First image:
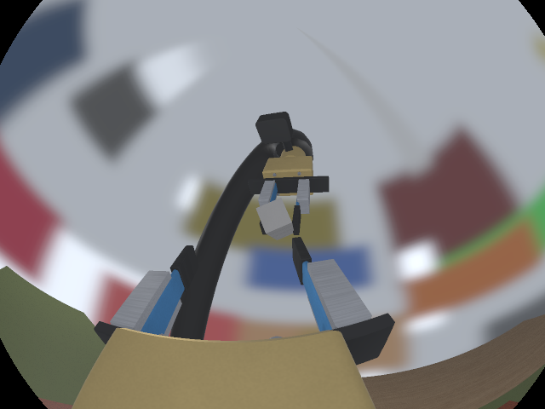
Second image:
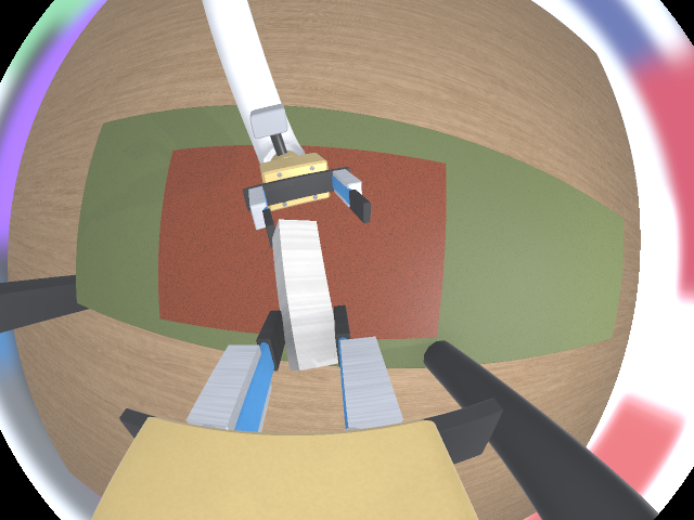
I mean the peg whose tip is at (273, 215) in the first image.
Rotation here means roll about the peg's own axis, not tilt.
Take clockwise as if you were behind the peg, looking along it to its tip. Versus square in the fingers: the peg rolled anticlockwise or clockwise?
Clockwise
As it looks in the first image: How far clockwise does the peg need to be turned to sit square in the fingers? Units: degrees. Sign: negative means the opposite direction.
24
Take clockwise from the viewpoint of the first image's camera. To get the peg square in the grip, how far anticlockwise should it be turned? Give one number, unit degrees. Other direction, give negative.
-24
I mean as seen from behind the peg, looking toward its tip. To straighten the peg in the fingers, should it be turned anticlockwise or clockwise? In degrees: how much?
24 deg anticlockwise
